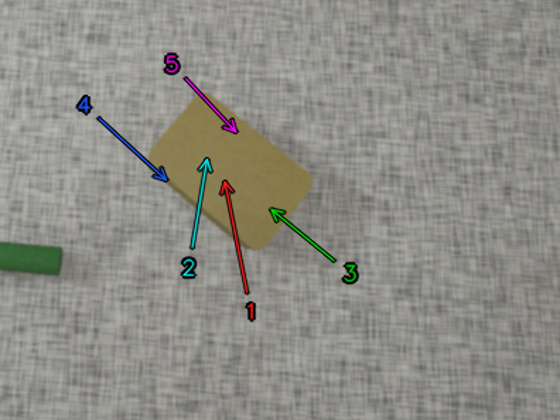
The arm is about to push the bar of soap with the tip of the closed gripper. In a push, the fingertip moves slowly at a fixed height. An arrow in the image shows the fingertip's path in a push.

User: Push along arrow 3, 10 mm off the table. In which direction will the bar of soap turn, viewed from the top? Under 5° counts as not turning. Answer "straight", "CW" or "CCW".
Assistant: straight
